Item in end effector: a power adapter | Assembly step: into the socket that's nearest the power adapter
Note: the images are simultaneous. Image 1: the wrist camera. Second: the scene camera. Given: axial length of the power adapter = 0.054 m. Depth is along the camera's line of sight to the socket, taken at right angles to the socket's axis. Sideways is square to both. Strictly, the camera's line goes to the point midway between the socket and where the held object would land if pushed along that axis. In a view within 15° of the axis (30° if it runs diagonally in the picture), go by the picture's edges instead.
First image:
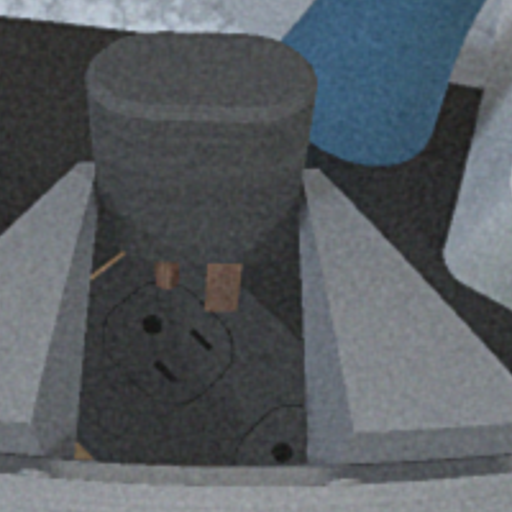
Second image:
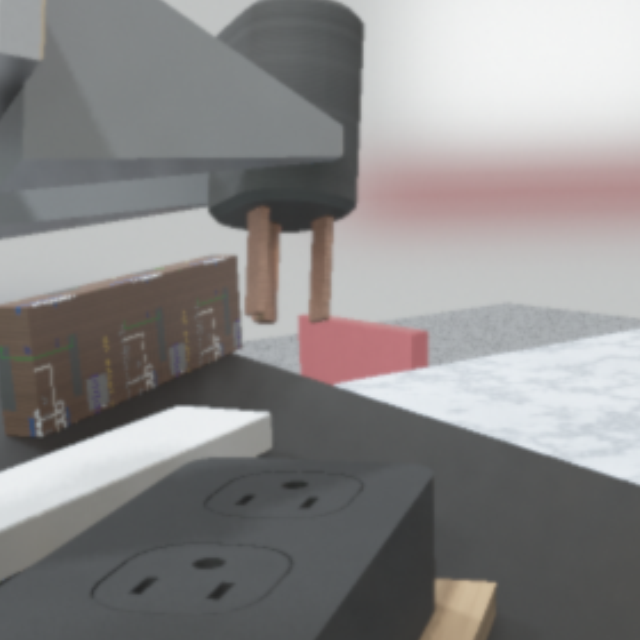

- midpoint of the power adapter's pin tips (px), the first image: (195, 282)
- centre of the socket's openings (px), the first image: (168, 340)
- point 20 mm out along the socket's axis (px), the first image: (184, 309)
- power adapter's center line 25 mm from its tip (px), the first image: (198, 198)
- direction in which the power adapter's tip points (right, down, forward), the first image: [-0.03, 0.71, 0.70]
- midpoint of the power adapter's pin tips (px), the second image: (276, 320)
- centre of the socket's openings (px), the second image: (285, 493)
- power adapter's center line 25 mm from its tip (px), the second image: (281, 184)
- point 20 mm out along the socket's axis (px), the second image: (280, 392)
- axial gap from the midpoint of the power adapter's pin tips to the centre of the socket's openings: 33.5 mm
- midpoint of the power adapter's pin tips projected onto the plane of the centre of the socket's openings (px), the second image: (285, 493)
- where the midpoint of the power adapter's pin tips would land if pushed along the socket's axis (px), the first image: (168, 340)
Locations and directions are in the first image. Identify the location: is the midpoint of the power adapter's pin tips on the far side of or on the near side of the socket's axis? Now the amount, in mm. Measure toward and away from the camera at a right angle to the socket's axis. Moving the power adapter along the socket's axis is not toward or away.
0.1 mm to the far side
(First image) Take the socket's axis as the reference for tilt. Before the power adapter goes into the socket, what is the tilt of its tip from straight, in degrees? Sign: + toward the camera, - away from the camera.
+6.1°
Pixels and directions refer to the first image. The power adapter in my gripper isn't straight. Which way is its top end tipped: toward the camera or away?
Away from the camera.
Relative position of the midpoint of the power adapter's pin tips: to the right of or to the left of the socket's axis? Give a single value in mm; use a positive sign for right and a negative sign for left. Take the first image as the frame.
-0.2
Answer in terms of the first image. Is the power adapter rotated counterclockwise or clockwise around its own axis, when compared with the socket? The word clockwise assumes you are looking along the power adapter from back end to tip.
counterclockwise
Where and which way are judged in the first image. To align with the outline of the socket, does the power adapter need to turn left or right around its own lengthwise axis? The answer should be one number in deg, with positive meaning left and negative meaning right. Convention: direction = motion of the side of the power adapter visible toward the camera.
41.8
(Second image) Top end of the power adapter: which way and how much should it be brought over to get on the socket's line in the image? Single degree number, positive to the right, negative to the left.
-5.4°
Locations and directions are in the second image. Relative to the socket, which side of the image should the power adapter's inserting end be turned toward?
Right
